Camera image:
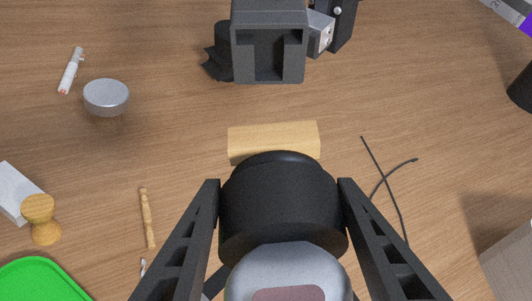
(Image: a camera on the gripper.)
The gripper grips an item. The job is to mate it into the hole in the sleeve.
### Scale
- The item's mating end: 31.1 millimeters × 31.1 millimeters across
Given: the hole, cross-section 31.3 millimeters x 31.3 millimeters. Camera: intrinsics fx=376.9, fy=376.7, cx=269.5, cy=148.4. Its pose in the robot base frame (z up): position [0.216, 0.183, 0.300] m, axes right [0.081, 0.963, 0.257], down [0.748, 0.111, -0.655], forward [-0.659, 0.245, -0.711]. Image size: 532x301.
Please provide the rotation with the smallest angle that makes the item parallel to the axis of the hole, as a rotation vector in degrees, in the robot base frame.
[0, 1, -2]
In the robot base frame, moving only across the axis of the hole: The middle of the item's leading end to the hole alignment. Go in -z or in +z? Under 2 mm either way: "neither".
-z
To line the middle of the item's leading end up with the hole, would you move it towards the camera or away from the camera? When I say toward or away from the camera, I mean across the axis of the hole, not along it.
away
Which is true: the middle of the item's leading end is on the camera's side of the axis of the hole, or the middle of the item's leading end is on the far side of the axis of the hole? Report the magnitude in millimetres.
3.6 mm to the camera's side
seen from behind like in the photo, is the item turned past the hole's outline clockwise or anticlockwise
anticlockwise
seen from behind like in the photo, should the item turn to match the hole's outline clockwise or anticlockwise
clockwise
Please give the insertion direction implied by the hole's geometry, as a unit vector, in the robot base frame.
[-1.00, 0.04, 0.07]
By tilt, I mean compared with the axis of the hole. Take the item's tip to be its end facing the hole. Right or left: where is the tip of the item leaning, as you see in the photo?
left
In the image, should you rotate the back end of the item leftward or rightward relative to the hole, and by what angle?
Leftward, 2.3°
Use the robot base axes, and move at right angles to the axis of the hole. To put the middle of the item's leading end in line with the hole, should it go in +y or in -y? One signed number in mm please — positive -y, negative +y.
-0.6
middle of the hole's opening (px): (269, 56)
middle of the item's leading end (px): (273, 148)
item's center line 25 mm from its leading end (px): (279, 205)
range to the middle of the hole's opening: 19.1 cm
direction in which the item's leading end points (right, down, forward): [-0.07, -0.78, 0.62]
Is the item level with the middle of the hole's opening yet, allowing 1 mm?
no
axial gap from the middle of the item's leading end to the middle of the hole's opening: 60.5 mm
